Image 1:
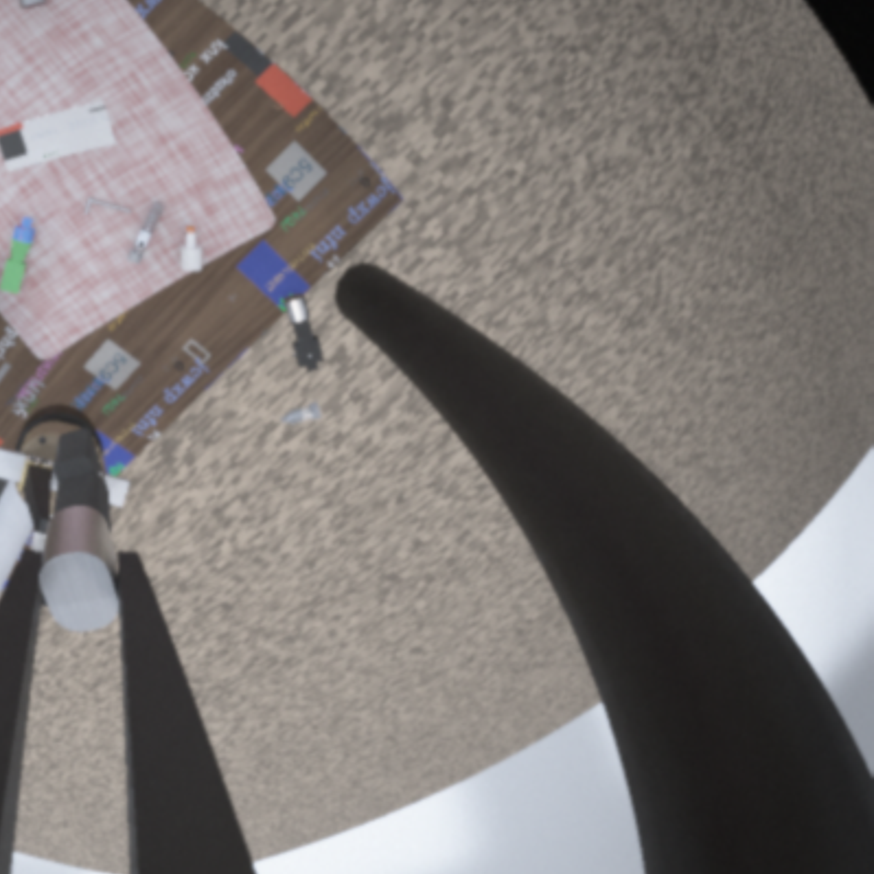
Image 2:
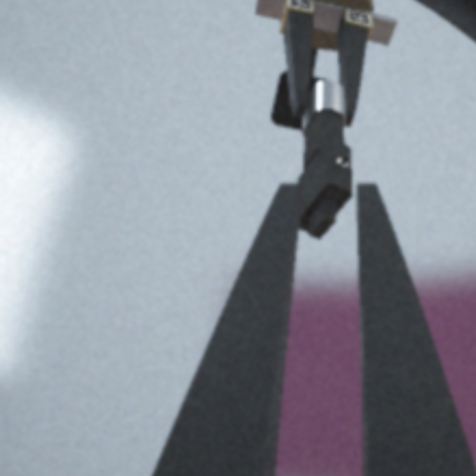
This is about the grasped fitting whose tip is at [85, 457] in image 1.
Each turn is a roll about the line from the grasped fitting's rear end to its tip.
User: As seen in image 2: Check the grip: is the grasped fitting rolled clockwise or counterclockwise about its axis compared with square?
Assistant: Clockwise
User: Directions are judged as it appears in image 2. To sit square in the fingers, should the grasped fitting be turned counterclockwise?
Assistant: Yes
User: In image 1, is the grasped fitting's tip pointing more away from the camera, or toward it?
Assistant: Away
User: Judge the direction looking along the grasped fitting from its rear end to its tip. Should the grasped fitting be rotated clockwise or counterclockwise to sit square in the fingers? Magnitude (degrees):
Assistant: 16 degrees clockwise
